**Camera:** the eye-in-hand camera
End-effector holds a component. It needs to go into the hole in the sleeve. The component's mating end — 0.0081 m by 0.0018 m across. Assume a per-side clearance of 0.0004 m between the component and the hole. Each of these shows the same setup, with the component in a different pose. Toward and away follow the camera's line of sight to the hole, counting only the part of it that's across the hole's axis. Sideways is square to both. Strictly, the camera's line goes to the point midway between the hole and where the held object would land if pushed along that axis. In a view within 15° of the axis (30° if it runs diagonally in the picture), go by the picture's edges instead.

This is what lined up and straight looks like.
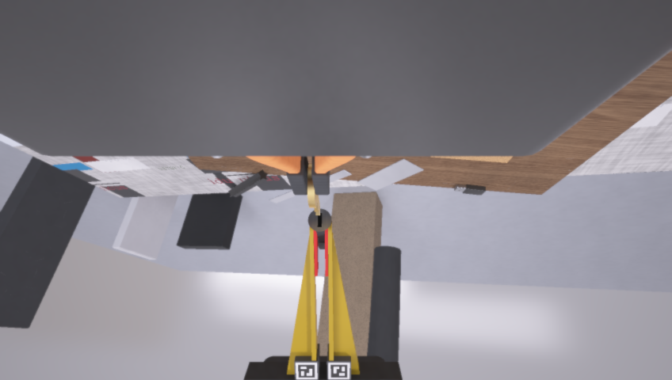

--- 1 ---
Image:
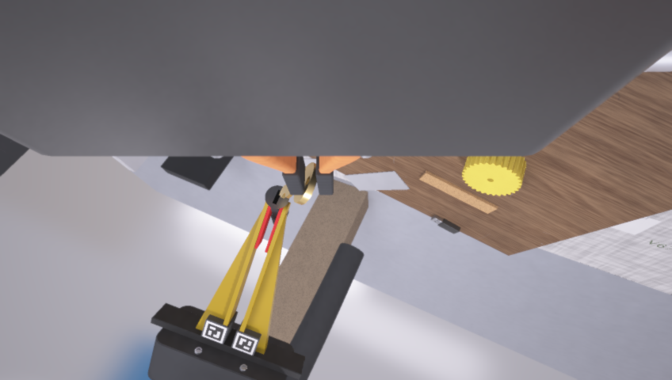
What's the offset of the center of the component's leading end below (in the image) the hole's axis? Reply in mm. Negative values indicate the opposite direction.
1.1
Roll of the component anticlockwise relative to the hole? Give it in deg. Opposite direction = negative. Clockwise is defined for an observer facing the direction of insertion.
4
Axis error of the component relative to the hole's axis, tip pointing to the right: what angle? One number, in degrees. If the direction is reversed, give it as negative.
-17
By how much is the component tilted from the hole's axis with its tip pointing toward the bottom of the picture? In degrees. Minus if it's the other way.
-8

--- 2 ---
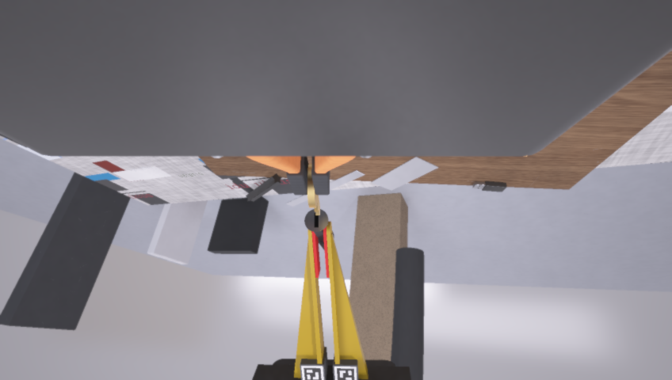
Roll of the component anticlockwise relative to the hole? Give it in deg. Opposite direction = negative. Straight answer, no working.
0
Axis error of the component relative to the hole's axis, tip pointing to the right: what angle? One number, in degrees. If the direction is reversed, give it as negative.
-4
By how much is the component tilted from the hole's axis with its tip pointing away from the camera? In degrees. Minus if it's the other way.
3

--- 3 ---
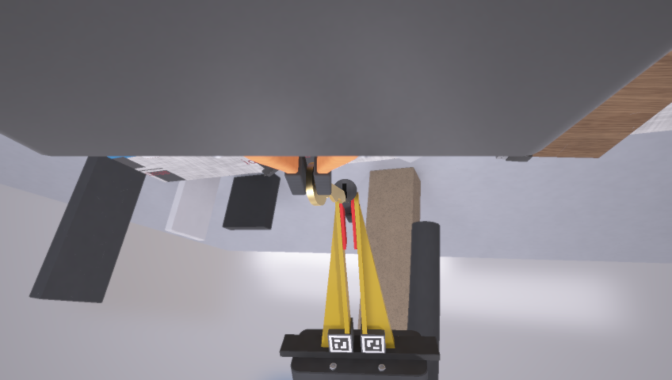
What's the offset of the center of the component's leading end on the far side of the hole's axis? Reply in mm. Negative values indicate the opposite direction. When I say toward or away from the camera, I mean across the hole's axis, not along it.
-5.6
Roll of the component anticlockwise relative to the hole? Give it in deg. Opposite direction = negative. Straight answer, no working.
0
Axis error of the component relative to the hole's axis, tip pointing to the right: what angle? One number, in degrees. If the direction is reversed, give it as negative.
11
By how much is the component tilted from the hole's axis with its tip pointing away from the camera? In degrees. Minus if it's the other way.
2

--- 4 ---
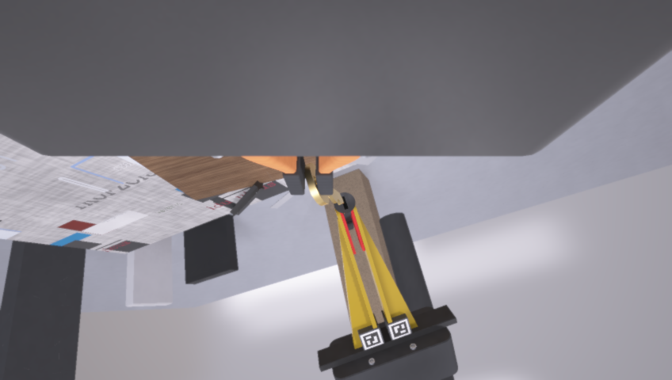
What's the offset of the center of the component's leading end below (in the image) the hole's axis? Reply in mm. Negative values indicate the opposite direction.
6.8
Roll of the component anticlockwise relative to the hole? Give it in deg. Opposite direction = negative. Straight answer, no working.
-1
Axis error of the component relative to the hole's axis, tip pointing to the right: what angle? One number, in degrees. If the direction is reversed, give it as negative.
12
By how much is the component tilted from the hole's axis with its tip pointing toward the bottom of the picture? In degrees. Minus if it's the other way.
-5

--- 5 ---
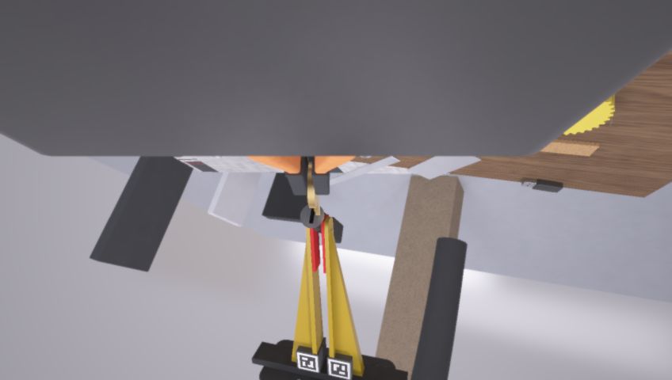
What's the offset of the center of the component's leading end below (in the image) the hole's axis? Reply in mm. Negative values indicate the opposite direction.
-0.7
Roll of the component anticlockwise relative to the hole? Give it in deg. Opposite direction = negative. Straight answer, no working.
8
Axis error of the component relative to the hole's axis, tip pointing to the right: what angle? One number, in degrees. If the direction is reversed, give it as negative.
-13
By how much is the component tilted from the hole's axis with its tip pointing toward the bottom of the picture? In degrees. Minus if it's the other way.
3
